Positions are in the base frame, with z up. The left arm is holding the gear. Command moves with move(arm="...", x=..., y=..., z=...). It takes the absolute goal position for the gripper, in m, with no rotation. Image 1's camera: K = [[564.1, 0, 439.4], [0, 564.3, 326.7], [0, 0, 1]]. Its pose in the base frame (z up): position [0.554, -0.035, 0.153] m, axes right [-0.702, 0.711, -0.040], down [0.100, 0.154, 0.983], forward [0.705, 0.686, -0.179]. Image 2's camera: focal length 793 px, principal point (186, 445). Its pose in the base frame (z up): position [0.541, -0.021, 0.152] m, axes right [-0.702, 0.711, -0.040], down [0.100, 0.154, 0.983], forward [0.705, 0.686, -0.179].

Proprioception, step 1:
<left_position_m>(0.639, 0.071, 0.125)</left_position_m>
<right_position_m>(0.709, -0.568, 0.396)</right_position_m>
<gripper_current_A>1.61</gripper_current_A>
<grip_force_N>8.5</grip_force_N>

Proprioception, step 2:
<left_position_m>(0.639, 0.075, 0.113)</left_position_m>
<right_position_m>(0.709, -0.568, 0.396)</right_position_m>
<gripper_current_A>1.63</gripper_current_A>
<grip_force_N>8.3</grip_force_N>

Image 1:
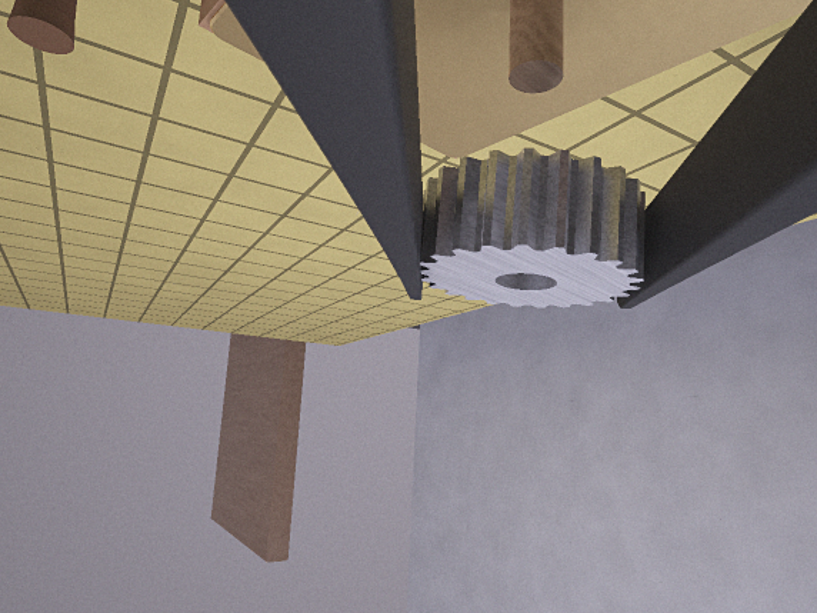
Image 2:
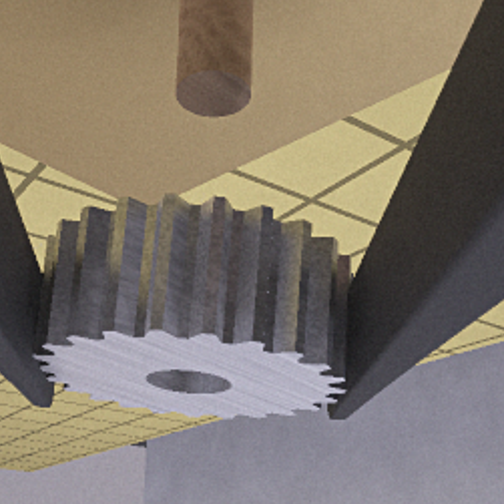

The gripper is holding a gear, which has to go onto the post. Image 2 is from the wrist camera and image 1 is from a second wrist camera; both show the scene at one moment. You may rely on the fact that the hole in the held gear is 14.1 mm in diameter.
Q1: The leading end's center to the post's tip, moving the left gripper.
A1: move(arm="left", x=0.640, y=0.078, z=0.079)
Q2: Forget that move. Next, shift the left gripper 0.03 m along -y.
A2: move(arm="left", x=0.639, y=0.045, z=0.113)
